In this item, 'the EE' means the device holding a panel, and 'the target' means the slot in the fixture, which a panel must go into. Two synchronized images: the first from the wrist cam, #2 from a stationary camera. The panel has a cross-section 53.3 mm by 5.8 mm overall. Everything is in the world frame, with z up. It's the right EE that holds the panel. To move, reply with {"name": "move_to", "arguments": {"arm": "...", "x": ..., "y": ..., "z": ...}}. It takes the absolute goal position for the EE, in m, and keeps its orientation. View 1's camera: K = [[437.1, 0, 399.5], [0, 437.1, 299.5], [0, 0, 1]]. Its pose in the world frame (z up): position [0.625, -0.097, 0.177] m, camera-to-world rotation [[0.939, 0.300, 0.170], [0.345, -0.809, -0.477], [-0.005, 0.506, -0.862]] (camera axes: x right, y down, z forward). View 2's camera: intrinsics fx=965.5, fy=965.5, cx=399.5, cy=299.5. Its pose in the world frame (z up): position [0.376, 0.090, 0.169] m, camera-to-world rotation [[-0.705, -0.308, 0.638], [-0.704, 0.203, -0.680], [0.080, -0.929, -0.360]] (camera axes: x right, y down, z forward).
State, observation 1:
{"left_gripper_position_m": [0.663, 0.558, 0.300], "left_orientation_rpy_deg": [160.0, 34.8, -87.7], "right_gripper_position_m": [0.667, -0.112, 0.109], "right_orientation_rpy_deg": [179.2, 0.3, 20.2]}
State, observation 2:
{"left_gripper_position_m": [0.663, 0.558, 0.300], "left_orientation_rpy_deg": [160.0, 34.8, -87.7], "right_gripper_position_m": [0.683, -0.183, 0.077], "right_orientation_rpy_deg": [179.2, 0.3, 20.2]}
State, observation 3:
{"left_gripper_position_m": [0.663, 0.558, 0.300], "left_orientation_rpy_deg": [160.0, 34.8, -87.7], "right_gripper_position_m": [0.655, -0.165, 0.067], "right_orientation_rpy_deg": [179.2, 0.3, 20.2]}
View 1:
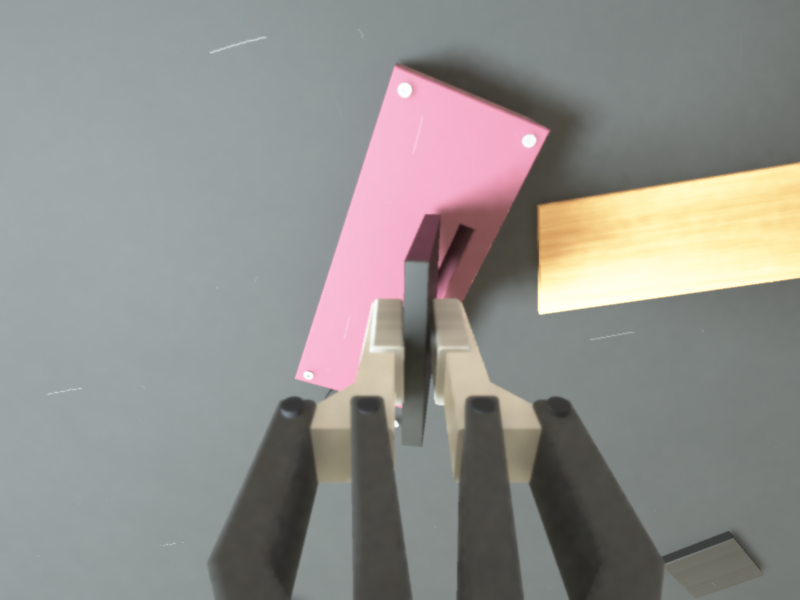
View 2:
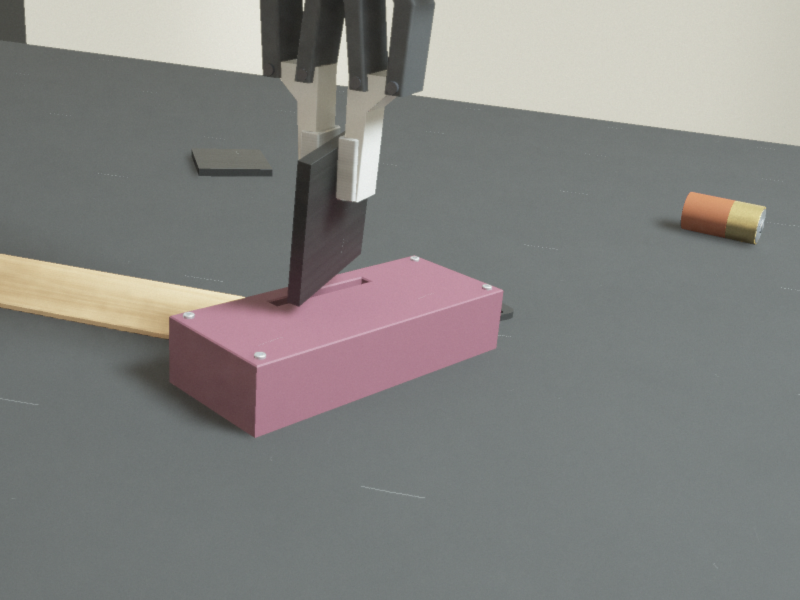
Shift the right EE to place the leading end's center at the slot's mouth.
{"name": "move_to", "arguments": {"arm": "right", "x": 0.661, "y": -0.169, "z": 0.058}}

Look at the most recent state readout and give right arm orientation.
[179.2, 0.3, 20.2]

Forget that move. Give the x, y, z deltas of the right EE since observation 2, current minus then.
[-0.028, 0.018, -0.010]

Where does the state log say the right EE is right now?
[0.655, -0.165, 0.067]
